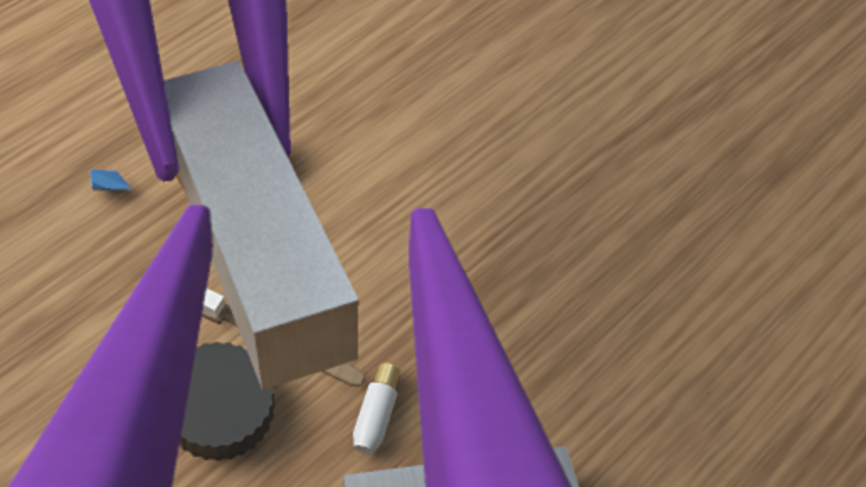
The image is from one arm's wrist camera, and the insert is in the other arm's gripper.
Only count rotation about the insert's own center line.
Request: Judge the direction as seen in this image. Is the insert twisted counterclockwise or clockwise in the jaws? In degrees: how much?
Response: counterclockwise, 13°
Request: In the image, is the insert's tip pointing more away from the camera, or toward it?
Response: toward
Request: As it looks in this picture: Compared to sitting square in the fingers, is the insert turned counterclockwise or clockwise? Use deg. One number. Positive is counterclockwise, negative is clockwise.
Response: +13
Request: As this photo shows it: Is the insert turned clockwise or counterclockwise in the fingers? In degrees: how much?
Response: counterclockwise, 13°
